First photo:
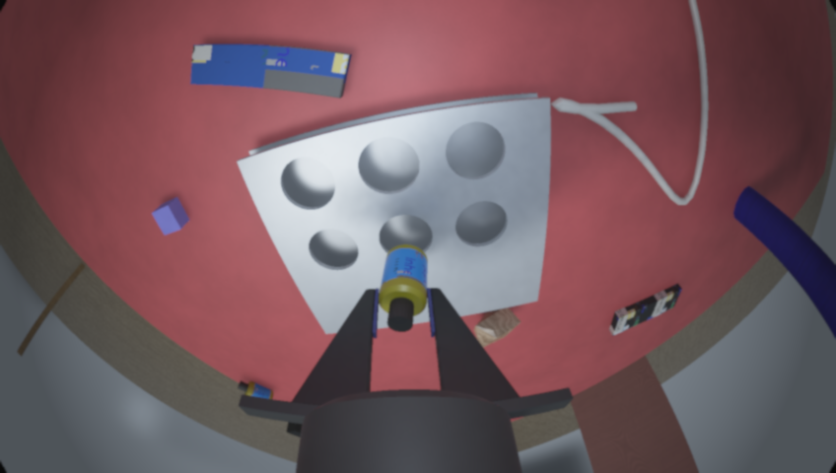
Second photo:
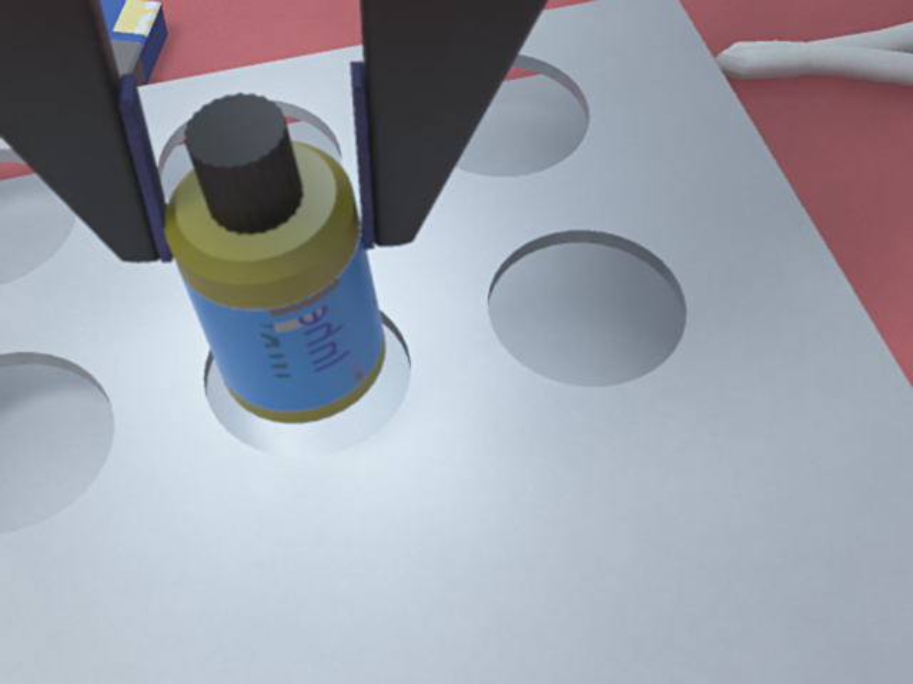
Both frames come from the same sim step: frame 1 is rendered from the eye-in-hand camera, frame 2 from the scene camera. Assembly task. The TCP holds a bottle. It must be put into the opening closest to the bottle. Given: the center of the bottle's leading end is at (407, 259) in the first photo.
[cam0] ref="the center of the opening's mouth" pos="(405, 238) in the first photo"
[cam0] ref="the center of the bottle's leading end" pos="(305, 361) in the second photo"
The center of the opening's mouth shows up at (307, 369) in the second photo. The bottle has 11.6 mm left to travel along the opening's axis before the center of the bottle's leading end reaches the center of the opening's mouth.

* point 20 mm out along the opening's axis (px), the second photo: (296, 289)
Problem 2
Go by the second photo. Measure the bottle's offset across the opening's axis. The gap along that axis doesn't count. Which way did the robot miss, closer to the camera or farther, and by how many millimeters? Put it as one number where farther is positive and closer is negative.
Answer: -6.8 mm
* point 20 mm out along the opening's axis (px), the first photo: (406, 259)
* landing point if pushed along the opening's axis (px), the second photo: (312, 405)
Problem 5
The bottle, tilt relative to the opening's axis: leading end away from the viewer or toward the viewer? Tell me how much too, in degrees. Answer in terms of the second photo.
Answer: 0°
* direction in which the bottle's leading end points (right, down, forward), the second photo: [0.08, 0.58, 0.81]
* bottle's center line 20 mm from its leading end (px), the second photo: (279, 276)
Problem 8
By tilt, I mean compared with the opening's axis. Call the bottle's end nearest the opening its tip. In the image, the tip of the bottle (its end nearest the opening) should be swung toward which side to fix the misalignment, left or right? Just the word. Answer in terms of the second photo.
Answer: left
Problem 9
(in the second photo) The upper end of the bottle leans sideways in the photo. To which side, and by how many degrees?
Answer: Left, 5°
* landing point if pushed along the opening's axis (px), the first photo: (406, 247)
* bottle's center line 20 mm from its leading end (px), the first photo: (404, 283)
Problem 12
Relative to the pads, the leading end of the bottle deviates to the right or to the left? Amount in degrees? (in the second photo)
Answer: 5° right
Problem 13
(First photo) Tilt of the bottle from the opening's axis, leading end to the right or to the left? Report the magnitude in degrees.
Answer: 5° right
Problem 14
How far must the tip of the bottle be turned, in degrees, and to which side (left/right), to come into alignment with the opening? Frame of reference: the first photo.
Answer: 5 degrees, left
